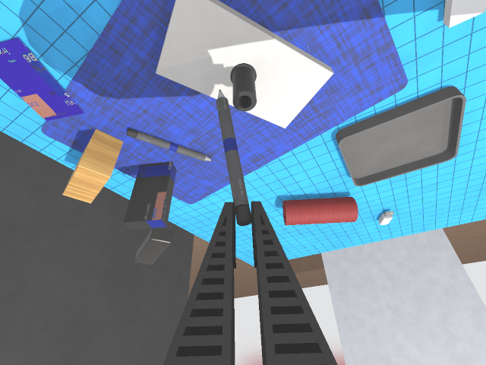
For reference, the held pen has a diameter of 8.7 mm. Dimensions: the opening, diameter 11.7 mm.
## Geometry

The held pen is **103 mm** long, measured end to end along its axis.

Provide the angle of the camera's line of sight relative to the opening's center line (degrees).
36
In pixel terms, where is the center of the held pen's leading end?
(219, 89)
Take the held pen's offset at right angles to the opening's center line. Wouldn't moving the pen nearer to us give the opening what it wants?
No
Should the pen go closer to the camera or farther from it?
Farther
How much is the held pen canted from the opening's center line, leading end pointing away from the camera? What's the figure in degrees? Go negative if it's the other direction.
-11
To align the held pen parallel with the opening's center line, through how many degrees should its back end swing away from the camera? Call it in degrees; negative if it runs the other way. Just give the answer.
-11
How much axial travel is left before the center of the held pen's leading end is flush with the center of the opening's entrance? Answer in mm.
0.3 mm
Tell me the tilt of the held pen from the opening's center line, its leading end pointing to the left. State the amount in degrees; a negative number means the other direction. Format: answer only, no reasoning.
9
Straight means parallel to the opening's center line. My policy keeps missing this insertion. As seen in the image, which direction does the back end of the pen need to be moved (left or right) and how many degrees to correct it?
Left, 9 degrees
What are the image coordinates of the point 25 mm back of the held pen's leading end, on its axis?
(224, 116)
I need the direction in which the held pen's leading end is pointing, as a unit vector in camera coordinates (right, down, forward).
[-0.17, -0.89, 0.43]
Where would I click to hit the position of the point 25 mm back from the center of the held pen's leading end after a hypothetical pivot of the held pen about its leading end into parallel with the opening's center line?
(218, 111)
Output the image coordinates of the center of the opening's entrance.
(244, 102)
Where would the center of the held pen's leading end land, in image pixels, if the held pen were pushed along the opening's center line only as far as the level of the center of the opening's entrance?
(219, 89)
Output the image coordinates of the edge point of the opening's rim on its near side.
(244, 95)
